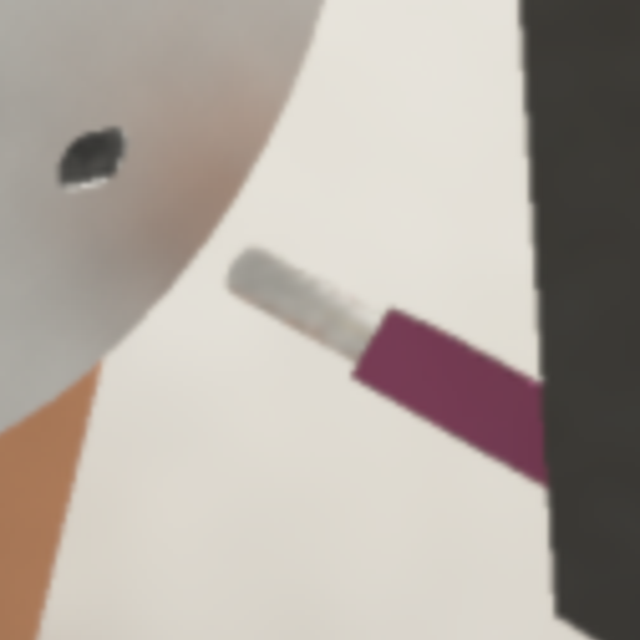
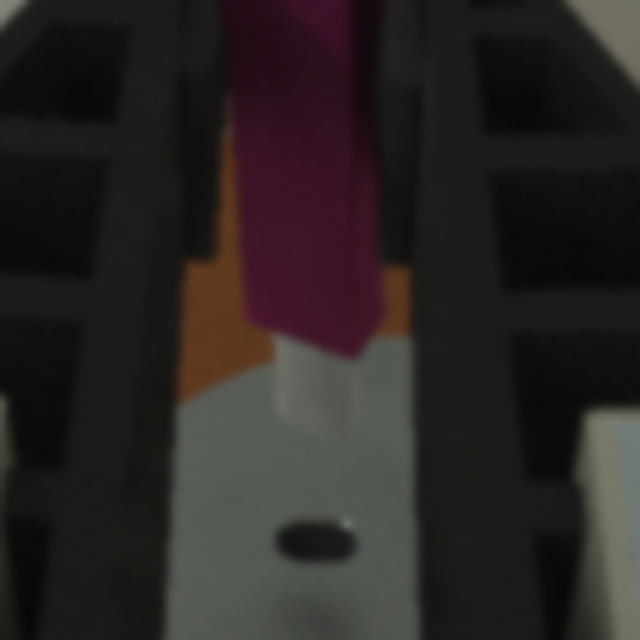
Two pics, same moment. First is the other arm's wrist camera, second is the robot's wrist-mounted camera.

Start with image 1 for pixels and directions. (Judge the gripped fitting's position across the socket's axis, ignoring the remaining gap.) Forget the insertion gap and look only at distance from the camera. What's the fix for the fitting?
Move it toward the camera.
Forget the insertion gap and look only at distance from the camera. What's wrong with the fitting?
Too far from the camera.
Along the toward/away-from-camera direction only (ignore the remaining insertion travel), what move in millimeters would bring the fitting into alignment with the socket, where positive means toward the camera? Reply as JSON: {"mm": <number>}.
{"mm": 0.8}
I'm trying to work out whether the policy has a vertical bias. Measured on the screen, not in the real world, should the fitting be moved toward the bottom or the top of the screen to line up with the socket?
Top
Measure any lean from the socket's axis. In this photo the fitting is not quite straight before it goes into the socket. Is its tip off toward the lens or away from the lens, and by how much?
Toward the lens, 2°
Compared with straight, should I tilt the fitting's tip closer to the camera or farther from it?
Farther from the camera.
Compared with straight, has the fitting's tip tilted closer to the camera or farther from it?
Closer to the camera.
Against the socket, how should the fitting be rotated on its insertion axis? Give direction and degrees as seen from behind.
Anticlockwise 26°
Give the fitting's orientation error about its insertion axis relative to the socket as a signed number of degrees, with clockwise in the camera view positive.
26°
